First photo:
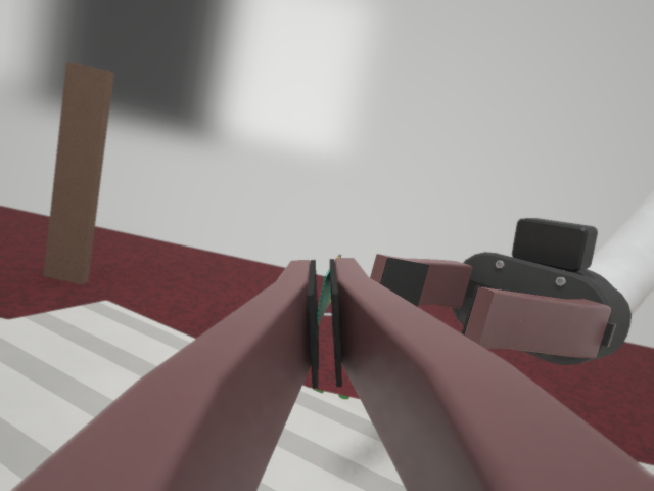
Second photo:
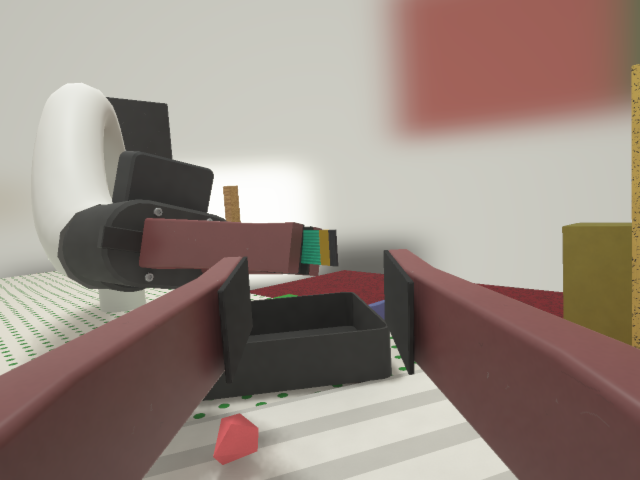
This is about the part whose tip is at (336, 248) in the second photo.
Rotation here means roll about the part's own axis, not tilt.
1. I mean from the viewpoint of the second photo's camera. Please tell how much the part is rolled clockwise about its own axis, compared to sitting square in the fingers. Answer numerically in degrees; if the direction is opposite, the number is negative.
-13
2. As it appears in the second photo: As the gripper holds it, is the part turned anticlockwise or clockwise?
anticlockwise
